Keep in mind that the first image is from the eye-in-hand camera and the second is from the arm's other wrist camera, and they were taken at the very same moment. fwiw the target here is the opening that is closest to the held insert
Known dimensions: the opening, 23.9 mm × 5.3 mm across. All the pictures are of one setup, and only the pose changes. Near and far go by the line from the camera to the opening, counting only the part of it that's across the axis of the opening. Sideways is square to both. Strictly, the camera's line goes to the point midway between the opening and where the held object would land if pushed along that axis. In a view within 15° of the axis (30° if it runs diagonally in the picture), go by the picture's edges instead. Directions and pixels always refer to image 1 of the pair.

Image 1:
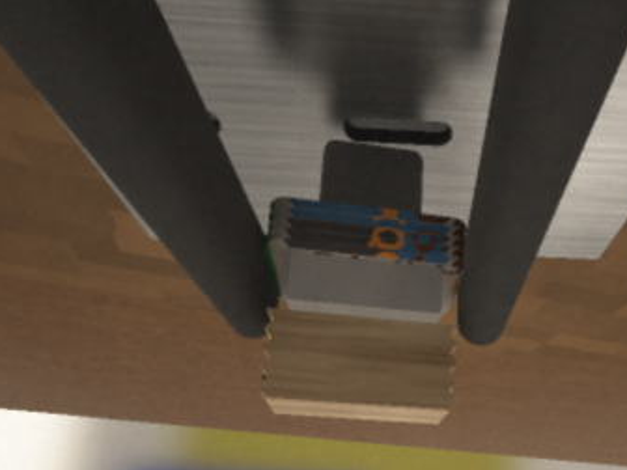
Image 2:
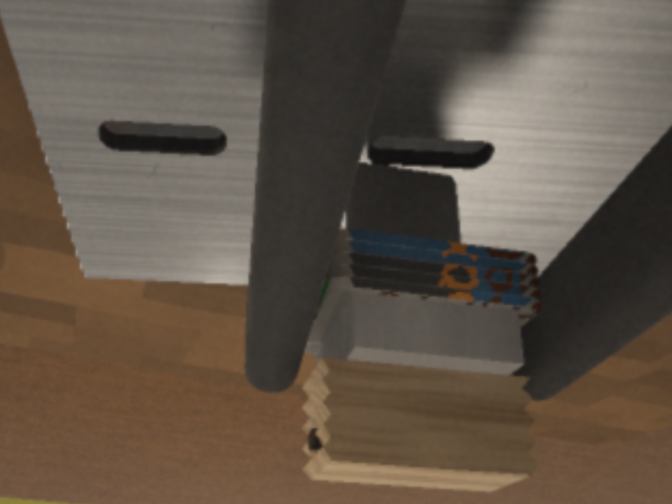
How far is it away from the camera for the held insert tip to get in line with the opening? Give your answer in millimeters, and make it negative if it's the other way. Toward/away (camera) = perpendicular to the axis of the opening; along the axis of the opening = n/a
-2.4
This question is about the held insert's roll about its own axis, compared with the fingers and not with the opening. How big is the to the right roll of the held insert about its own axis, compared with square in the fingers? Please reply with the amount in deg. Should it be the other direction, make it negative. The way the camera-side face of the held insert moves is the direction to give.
8

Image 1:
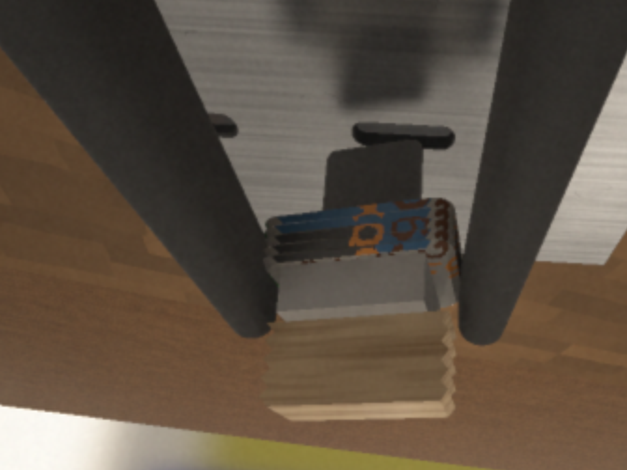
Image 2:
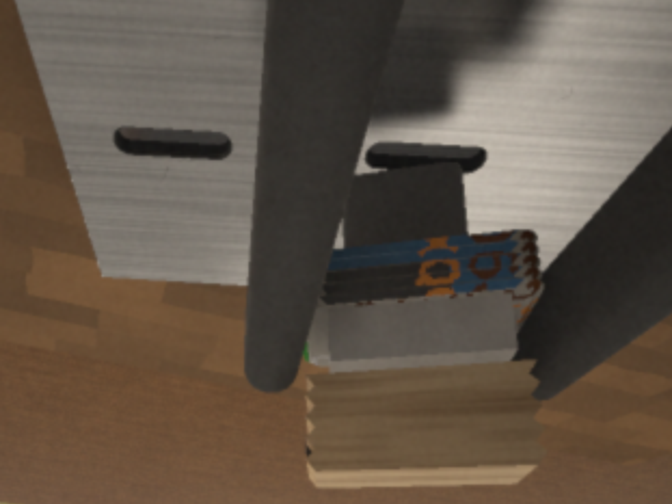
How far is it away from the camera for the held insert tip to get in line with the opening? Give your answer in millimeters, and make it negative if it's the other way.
1.7
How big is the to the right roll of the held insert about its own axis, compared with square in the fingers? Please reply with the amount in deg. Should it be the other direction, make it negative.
-12

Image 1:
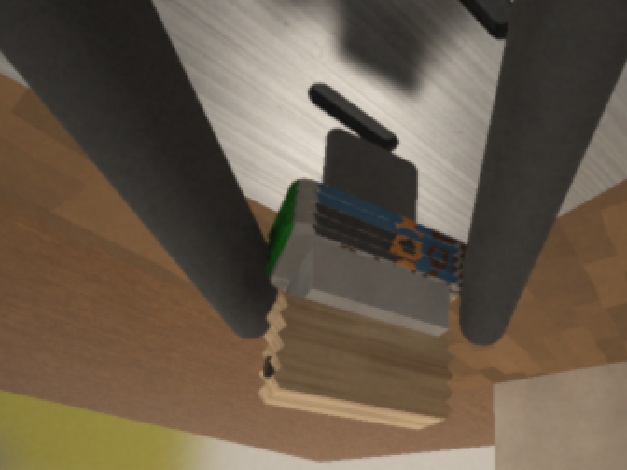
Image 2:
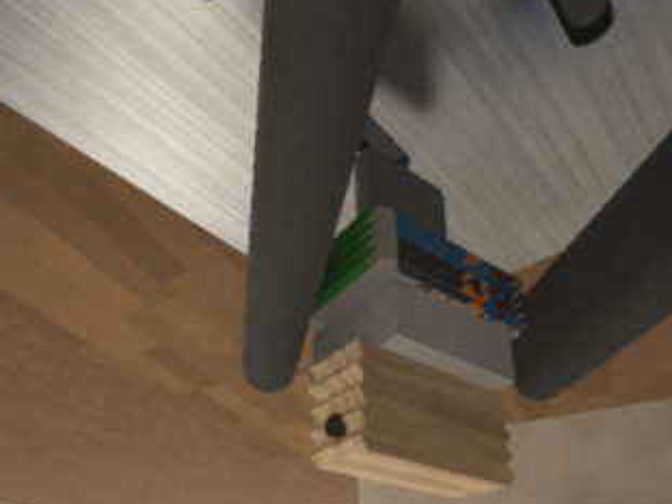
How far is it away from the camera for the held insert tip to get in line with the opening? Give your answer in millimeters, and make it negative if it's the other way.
3.1
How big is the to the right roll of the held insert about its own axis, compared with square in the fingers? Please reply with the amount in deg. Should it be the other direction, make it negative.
30

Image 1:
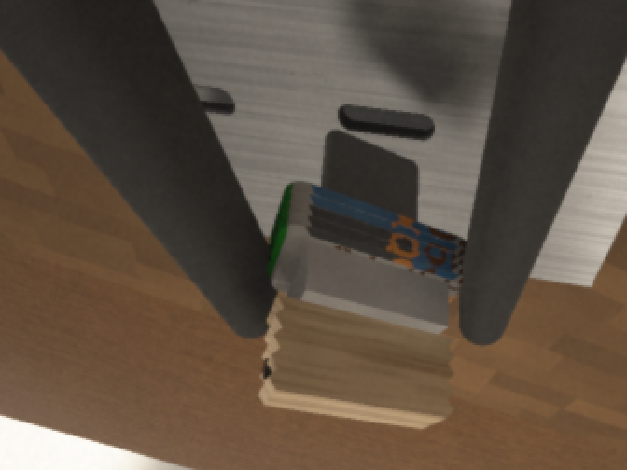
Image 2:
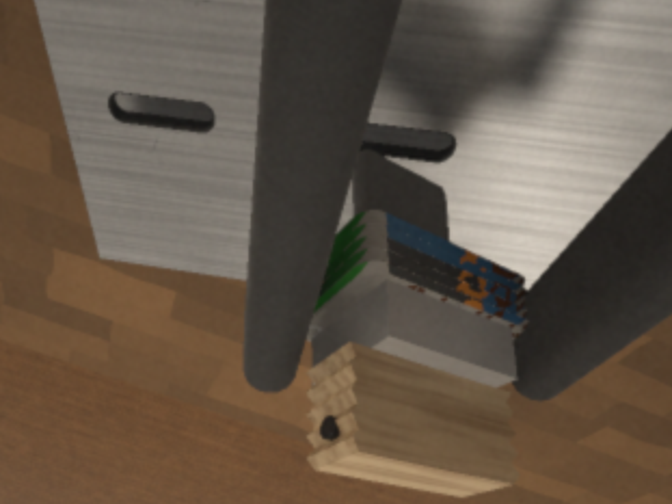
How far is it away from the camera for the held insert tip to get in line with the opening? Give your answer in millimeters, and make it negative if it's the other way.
2.9
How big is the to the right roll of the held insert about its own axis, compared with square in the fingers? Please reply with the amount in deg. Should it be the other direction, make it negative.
26

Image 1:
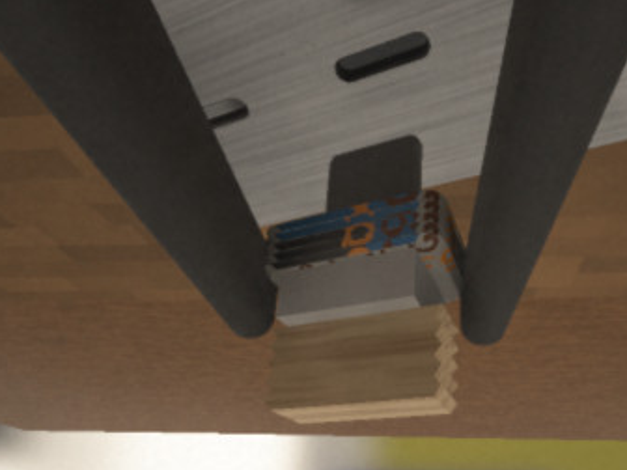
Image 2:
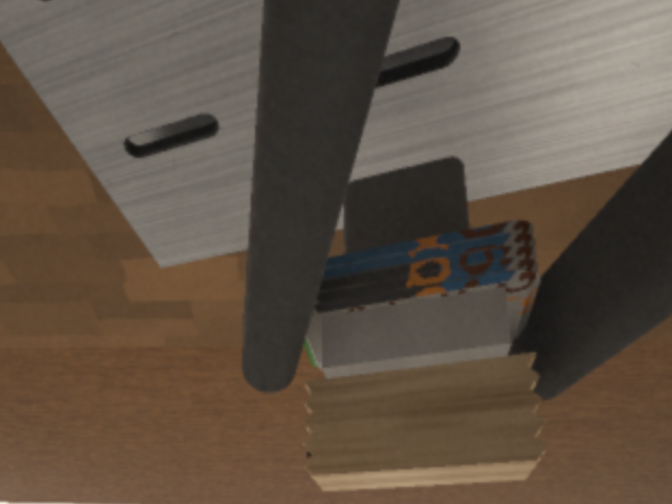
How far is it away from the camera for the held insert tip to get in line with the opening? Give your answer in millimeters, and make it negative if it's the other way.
-0.2
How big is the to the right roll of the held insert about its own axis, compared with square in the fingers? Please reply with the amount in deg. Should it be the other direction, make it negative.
-20

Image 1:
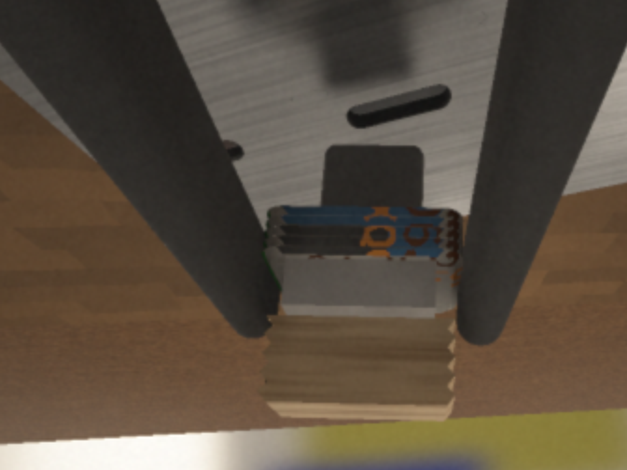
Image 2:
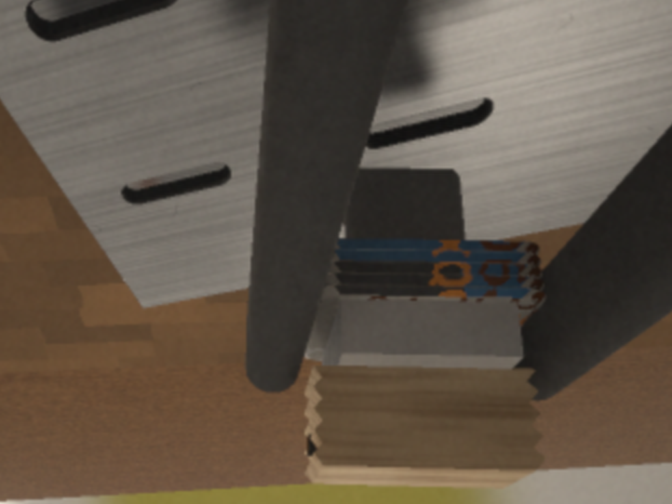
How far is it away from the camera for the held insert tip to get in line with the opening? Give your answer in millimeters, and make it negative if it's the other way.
-1.5
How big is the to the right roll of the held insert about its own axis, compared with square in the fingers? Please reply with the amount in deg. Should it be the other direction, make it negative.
-1
